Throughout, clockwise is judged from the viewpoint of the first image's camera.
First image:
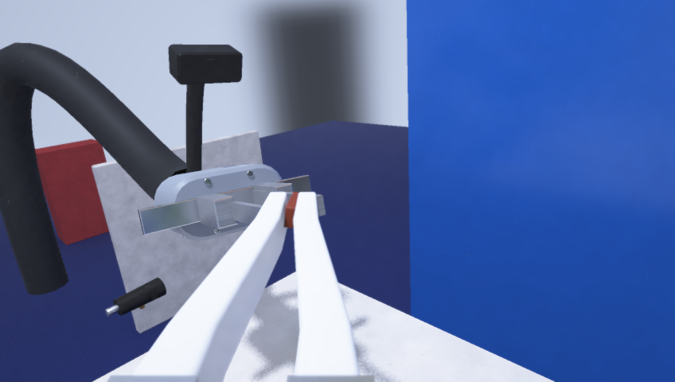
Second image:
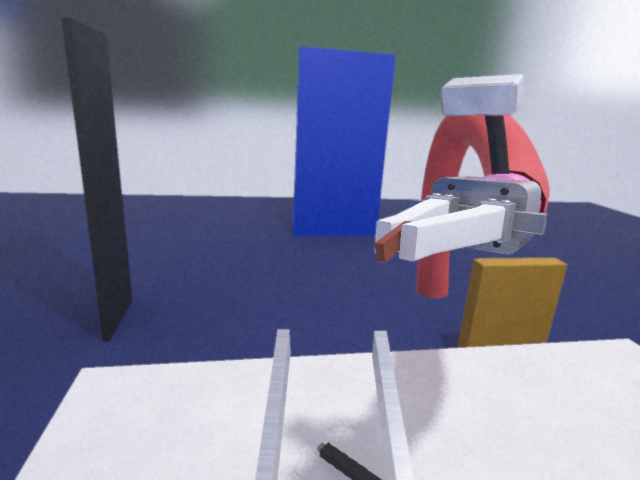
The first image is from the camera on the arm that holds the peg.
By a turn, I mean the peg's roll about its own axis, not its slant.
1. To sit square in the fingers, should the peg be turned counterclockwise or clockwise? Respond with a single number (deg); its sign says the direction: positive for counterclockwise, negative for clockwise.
7

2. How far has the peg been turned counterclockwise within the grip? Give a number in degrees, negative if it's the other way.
-7
